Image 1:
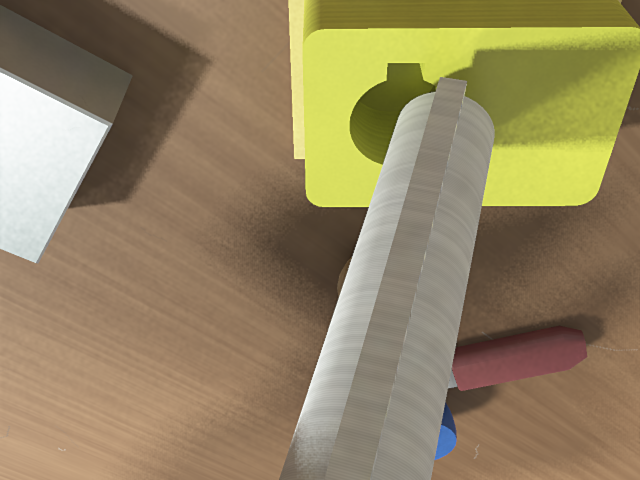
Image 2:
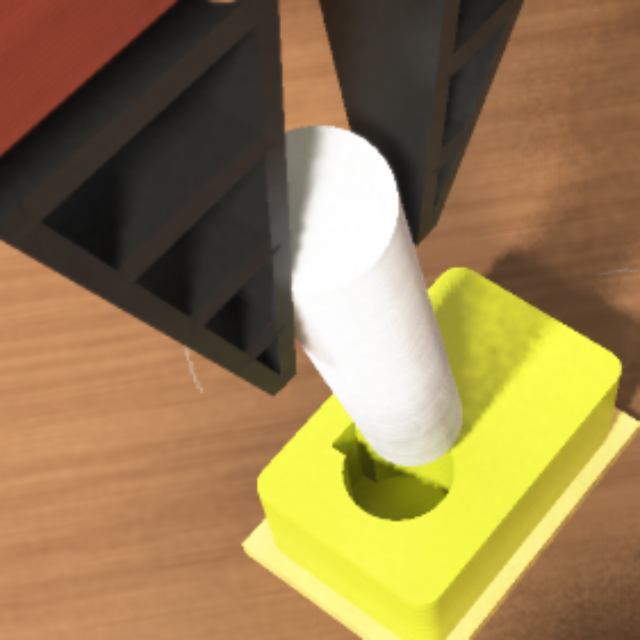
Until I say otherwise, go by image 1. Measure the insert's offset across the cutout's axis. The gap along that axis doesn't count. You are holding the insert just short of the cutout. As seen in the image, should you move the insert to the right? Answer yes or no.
No
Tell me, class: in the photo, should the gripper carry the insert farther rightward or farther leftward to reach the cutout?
It should carry it farther leftward.
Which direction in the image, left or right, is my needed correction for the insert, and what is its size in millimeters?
Left, 8 mm
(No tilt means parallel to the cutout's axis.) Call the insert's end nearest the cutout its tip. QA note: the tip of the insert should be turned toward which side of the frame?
Left
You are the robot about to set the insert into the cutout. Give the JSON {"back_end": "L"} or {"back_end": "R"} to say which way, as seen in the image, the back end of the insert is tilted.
{"back_end": "L"}
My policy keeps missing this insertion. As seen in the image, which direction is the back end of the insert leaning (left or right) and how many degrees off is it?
Left, 18 degrees
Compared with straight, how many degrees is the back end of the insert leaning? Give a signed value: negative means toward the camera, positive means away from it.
+3°
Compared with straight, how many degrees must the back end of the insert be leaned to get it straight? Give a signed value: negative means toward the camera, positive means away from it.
-3°
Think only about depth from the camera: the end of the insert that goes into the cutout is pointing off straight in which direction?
Toward the camera
